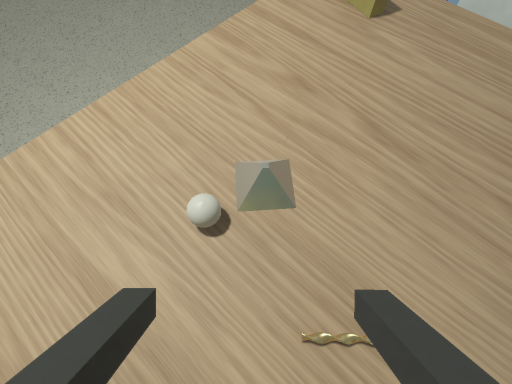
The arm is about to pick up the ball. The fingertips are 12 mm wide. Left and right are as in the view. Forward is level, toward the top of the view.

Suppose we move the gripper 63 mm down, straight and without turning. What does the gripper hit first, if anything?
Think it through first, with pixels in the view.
Path of the gripper's tip: (255, 302) to (255, 315)
Height above the table: 119 mm to 57 mm
Nothing is in the way.
Answer: Nothing
